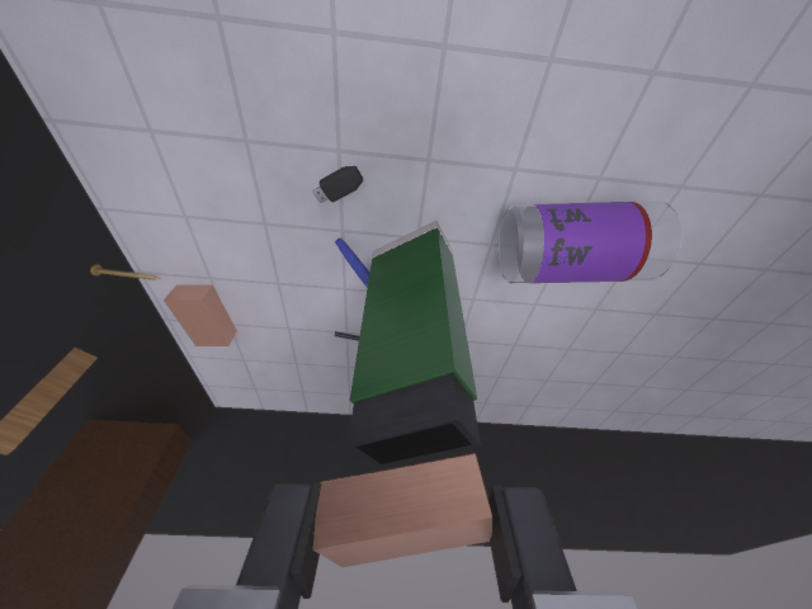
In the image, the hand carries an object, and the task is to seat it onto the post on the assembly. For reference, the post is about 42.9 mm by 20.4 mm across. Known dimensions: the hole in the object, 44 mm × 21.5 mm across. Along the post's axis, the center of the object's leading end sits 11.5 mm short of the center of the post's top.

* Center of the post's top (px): (413, 445)
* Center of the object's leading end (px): (403, 483)
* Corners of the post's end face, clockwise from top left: (347, 446), (458, 419), (480, 444), (377, 466)
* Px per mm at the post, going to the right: 2.8
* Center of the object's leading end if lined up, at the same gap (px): (413, 481)
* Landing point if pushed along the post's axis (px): (404, 447)
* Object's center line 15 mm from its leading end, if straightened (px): (402, 537)
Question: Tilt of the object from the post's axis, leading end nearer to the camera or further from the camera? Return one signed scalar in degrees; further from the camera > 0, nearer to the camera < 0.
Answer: 1
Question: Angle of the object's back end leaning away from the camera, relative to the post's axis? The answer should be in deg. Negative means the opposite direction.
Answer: -1
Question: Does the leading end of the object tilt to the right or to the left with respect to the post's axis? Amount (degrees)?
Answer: Left, 7°
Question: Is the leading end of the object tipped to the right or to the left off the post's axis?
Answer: Left
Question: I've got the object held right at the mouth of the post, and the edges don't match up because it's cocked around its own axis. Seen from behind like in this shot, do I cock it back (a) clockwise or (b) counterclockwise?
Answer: b
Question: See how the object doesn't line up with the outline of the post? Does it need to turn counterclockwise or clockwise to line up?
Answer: counterclockwise
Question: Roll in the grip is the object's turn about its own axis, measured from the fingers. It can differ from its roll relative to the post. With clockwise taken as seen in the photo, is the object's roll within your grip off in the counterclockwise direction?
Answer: Yes
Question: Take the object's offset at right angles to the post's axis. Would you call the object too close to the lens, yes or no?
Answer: No
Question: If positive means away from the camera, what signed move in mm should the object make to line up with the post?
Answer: -1.8 mm
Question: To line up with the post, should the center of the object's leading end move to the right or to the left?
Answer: Right
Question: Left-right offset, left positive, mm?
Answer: 3.2 mm
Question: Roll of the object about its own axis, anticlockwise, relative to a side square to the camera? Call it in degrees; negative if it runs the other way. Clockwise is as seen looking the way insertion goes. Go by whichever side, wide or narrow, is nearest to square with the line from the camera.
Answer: 8
